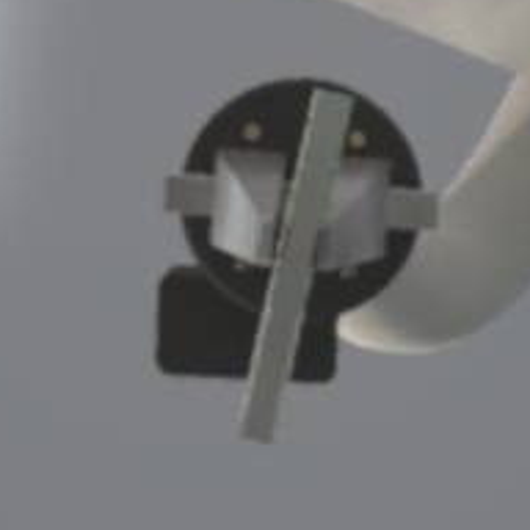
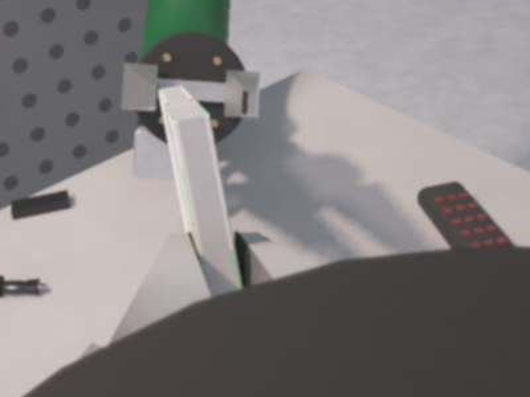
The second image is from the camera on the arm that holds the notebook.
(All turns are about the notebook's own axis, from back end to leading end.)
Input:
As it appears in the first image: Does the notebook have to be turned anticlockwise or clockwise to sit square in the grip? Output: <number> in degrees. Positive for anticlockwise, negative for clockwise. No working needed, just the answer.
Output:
9
